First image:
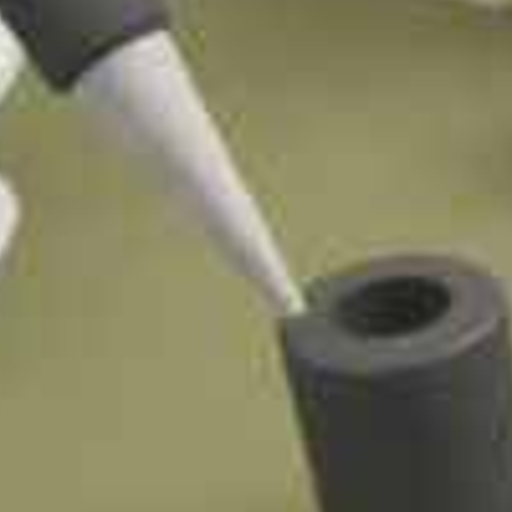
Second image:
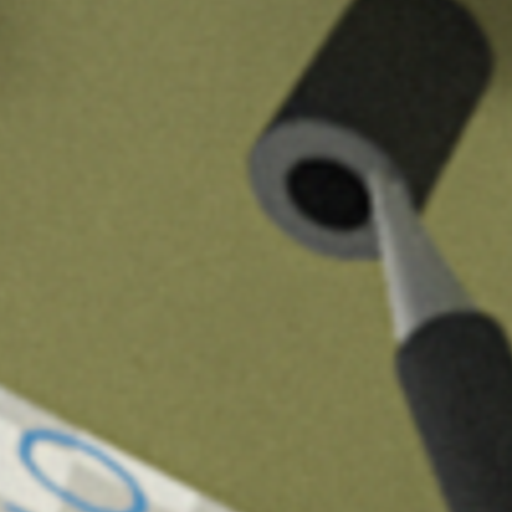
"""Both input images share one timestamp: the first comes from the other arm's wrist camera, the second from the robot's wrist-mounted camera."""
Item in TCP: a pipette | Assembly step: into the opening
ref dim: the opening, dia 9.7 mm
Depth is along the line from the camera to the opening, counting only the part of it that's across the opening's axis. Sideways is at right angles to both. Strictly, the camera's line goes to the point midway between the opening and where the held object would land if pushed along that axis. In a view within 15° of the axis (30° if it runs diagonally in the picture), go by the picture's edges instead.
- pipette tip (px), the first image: (297, 315)
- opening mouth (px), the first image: (391, 306)
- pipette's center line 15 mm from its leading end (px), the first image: (182, 153)
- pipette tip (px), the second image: (378, 174)
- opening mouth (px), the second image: (329, 194)
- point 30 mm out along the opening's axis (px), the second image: (206, 404)
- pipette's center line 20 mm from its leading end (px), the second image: (437, 320)
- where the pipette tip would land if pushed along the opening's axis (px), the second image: (380, 170)
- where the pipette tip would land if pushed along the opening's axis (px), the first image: (298, 322)
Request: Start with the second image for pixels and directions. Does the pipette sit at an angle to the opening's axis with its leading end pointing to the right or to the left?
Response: left
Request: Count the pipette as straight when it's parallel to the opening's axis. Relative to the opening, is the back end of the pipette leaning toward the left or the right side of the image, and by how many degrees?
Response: Toward the right side, 33 degrees
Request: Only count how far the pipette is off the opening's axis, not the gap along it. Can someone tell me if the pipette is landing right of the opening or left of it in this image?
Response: It's landing right of it.
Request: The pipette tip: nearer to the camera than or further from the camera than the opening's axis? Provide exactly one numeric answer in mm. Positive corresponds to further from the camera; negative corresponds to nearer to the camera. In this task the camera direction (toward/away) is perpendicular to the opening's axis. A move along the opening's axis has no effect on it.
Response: -6
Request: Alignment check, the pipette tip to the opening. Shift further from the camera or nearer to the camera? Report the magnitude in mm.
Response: 6 mm further
